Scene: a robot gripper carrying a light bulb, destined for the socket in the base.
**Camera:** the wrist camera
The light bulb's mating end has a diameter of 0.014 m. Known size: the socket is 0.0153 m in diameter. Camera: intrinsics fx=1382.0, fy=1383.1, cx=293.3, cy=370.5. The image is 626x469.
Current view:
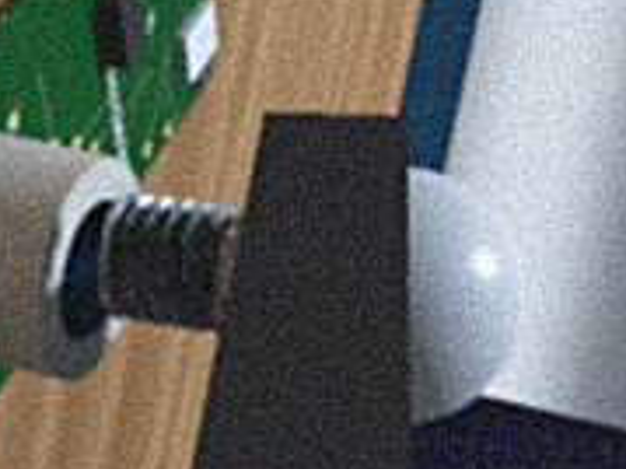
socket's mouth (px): (93,271)
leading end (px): (121,255)
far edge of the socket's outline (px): (121,277)
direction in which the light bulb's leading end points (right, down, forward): [-0.96, -0.16, 0.25]
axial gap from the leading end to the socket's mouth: 0.0018 m
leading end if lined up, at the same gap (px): (109,274)
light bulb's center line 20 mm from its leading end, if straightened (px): (298,296)
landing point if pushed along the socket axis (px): (106,251)
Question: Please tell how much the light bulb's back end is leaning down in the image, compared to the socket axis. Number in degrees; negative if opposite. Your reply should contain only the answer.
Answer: -4
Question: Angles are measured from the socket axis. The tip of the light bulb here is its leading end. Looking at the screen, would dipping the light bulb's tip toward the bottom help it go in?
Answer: No
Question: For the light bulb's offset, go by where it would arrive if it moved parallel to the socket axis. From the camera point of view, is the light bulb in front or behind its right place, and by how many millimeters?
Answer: Behind, 2.1 mm
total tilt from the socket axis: 4 deg
